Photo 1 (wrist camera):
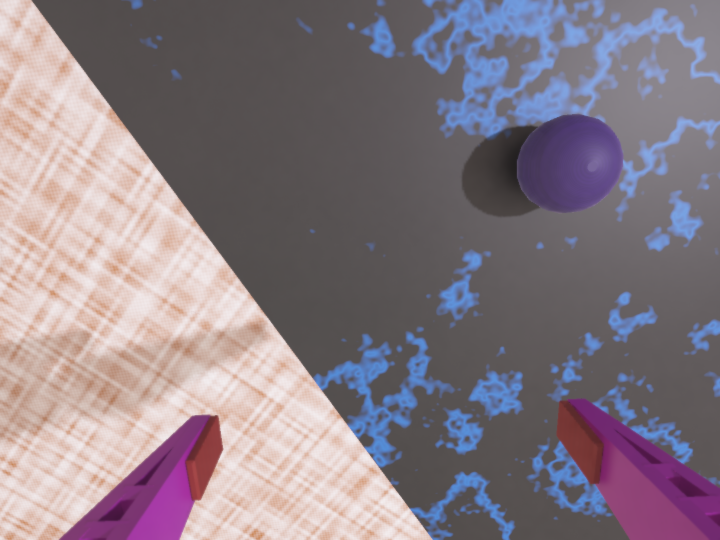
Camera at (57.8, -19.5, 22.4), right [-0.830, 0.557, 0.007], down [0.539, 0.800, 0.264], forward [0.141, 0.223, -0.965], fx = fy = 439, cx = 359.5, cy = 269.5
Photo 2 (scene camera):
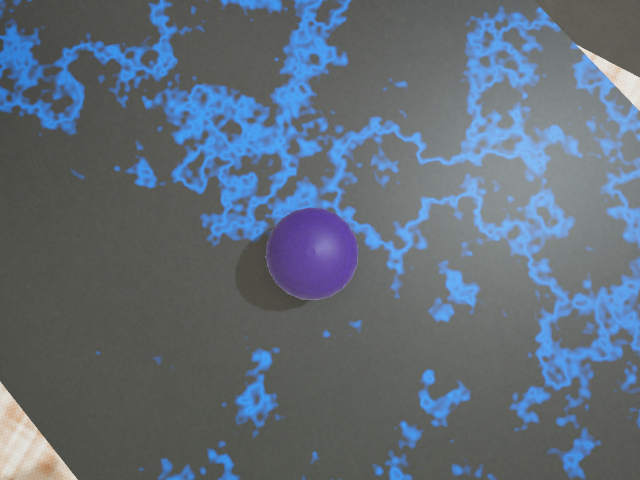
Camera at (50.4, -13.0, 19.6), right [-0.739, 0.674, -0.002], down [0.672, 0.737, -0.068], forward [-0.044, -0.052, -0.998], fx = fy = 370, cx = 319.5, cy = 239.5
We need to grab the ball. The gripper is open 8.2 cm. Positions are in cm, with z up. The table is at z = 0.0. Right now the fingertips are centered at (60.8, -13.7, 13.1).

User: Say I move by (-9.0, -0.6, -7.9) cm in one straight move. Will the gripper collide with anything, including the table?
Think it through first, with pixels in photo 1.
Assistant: Path of the gripper's tip: (388, 424) to (561, 174)
Height above the table: 13.1 cm to 5.2 cm
Nothing is in the way.
Answer: No.

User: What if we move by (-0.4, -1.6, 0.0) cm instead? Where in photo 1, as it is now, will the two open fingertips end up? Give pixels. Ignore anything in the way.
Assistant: (190, 373) and (539, 358)

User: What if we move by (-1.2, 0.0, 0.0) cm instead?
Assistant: (260, 407) and (601, 392)

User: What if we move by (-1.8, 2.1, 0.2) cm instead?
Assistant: (328, 462) and (663, 448)
